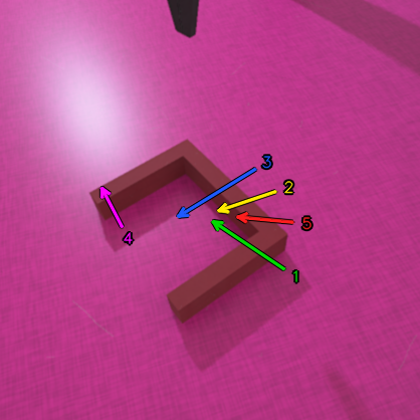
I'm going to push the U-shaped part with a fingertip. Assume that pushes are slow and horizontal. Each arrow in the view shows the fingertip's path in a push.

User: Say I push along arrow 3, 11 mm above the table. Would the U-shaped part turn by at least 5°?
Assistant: Yes
